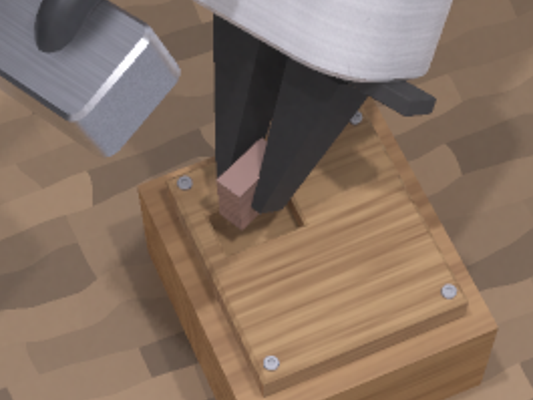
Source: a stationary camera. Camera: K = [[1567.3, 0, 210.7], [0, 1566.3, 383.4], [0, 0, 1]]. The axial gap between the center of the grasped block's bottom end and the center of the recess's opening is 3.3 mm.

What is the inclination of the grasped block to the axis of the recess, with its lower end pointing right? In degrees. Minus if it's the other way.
+2
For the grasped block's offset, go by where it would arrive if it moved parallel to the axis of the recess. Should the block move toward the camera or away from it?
toward
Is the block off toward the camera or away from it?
away
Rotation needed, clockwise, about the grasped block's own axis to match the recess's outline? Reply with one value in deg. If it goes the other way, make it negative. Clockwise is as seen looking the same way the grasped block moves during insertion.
+25
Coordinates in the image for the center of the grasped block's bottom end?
(253,201)
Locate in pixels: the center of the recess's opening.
(255,219)
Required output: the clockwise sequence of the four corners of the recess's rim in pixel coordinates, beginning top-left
(207,214), (284,184), (304,223), (226,254)
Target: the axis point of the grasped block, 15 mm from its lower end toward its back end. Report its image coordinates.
(251,178)
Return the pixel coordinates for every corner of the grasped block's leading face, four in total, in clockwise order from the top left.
(219,214), (263,172), (285,188), (242,230)
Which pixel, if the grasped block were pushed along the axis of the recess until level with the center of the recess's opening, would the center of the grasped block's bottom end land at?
(253,205)
